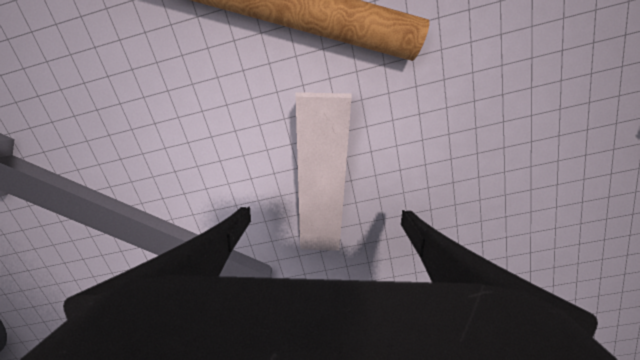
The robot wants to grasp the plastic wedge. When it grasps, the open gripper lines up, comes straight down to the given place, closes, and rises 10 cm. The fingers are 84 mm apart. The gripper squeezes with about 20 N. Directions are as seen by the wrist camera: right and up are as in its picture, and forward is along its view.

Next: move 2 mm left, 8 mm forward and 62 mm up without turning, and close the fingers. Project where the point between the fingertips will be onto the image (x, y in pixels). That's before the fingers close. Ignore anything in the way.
[322, 109]

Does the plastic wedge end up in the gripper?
Yes
